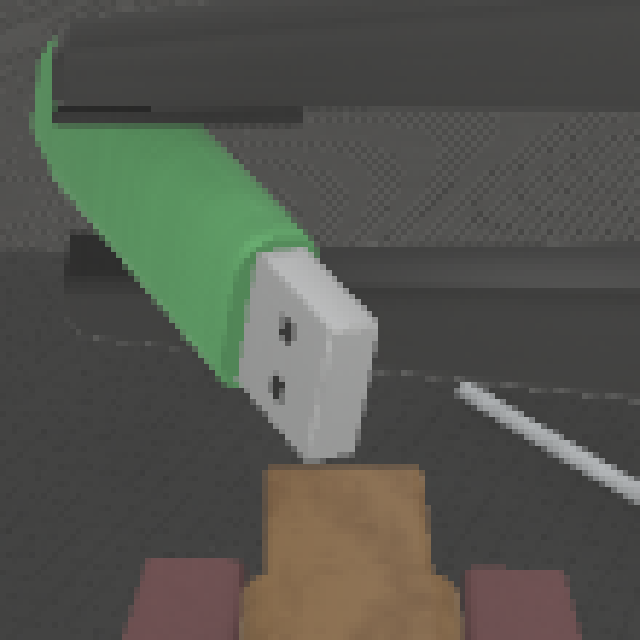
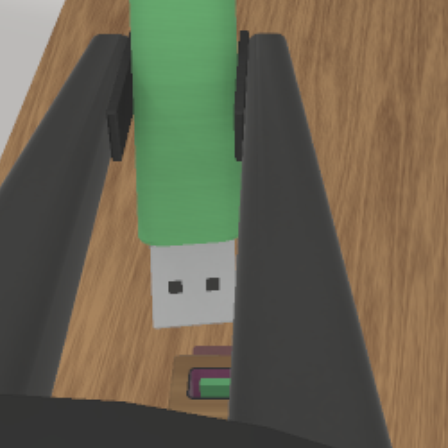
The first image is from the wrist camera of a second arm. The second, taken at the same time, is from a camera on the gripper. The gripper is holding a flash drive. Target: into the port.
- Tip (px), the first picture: [343, 395]
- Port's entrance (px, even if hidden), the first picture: [341, 566]
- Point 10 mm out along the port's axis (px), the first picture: [338, 477]
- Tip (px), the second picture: [194, 320]
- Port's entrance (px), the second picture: [231, 383]
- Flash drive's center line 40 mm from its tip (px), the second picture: [184, 43]
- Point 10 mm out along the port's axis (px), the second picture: [229, 336]
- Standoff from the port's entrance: 14 mm
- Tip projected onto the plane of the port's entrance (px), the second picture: [199, 385]
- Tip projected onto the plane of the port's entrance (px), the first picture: [349, 512]

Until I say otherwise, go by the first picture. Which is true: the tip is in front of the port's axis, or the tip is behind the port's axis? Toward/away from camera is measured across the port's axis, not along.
In front

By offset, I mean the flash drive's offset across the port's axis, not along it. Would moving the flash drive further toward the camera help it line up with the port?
No

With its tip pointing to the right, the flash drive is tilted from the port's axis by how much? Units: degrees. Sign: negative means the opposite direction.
28

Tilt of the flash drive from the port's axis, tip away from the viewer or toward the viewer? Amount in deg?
Away, 4°

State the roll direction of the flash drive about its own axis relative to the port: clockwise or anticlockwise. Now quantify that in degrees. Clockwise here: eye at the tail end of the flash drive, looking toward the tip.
Anticlockwise, 9°

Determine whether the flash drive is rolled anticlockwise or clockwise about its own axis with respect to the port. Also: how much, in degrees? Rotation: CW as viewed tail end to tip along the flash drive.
Anticlockwise, 9°

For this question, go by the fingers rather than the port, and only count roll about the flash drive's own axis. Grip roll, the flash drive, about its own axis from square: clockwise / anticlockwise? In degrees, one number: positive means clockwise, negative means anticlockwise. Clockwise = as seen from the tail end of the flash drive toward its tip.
-9

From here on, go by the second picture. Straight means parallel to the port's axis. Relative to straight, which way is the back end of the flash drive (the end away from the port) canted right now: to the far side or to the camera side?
Far side

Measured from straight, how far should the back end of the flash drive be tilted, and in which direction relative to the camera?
28°, toward the camera
